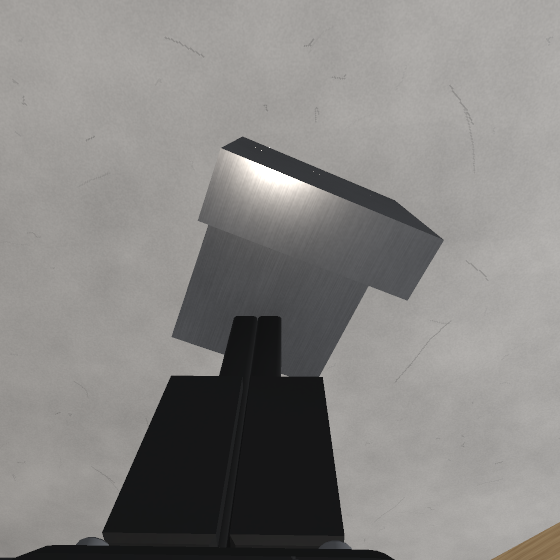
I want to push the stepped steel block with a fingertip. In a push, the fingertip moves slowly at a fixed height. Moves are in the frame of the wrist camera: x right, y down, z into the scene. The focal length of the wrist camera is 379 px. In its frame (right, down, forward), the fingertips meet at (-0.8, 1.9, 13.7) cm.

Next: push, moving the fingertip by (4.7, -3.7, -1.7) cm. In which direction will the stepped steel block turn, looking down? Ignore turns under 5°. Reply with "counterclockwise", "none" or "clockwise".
counterclockwise
